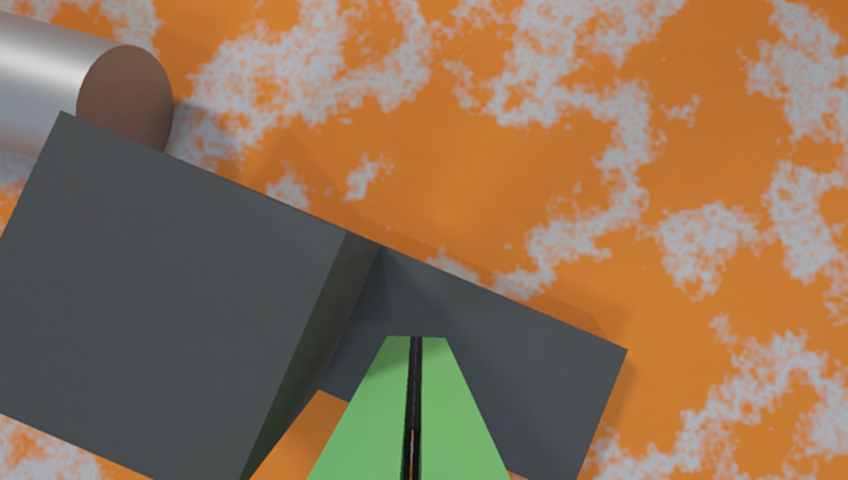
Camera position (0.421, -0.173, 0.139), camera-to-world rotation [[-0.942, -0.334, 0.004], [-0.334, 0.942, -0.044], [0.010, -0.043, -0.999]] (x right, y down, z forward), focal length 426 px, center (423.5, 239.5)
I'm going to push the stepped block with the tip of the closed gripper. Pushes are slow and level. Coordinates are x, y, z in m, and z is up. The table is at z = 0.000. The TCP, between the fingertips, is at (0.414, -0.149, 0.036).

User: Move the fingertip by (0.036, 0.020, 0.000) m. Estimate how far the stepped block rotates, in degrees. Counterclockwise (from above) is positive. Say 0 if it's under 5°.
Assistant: -22

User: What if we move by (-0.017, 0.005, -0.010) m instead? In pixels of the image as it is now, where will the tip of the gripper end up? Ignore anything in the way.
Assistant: (469, 395)

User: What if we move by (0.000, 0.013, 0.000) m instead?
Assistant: (397, 415)
